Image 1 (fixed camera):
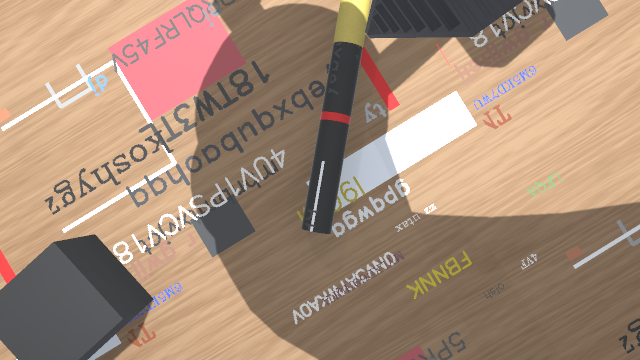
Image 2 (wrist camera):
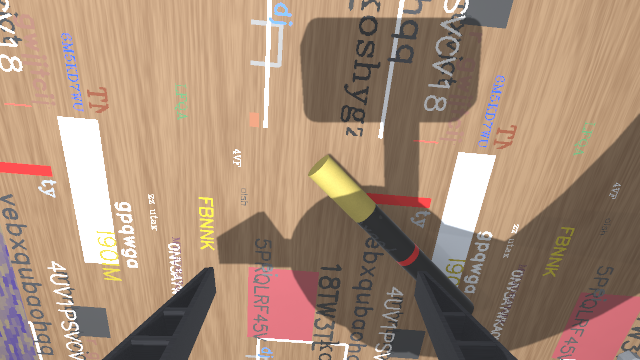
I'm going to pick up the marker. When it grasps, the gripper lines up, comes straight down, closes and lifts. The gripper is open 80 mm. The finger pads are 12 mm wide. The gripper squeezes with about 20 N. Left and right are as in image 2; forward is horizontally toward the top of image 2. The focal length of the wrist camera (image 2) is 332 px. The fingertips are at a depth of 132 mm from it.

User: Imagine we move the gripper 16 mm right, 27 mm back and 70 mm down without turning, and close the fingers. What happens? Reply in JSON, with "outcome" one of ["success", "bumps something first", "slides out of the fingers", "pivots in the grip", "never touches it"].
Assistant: {"outcome": "bumps something first"}

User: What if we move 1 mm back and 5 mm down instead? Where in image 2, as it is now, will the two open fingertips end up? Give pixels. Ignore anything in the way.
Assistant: [218, 275] and [412, 278]

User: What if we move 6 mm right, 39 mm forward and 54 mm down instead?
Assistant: [248, 148] and [406, 151]

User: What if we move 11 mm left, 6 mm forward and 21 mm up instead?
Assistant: [160, 304] and [400, 308]
